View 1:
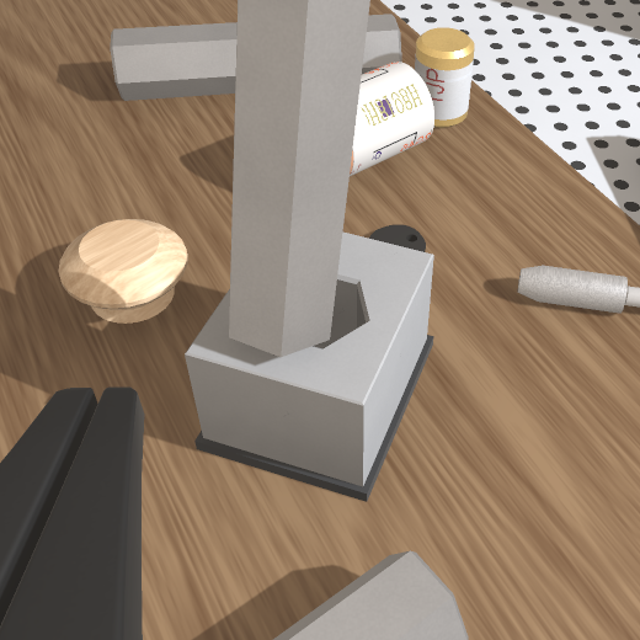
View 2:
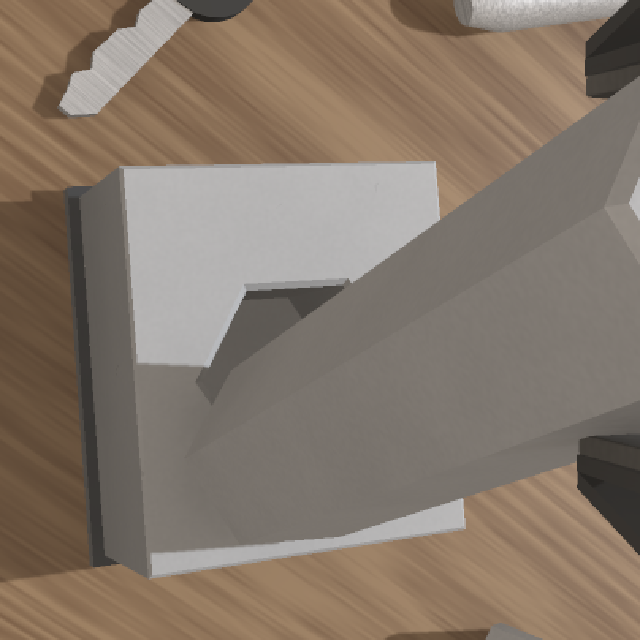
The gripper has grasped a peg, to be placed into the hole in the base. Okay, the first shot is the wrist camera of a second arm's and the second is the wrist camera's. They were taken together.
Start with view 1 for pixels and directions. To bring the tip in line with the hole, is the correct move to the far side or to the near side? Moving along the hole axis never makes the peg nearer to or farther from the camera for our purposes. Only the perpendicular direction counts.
far side

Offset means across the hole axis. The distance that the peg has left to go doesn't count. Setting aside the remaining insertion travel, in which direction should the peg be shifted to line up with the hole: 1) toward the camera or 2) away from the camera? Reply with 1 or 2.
2

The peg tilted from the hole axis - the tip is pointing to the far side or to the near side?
near side

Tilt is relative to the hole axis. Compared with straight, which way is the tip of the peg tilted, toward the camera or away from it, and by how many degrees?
Toward the camera, 8°

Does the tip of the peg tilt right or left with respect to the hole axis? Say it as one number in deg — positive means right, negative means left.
-7

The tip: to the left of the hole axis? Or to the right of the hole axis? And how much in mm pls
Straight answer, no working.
left, 9.5 mm

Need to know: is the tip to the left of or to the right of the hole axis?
left

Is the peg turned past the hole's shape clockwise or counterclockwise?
clockwise
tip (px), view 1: (278, 324)
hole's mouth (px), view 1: (314, 305)
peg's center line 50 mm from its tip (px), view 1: (291, 146)
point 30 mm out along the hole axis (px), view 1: (309, 218)
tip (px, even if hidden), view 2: (282, 455)
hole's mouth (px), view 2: (303, 372)
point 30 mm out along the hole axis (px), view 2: (371, 368)
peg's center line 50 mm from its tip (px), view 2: (417, 388)
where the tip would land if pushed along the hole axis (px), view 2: (277, 455)
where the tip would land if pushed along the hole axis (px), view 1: (279, 331)

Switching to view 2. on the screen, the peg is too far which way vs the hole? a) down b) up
a

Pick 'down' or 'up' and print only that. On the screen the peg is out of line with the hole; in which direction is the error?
down
